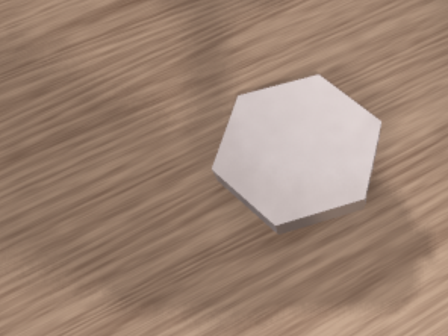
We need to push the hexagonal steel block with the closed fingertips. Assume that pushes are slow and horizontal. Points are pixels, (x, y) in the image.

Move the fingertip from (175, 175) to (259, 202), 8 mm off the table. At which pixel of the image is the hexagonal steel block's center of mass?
(299, 150)

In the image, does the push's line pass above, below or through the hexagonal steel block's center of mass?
Below it

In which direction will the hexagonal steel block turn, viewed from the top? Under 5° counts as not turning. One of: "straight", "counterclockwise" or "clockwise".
counterclockwise
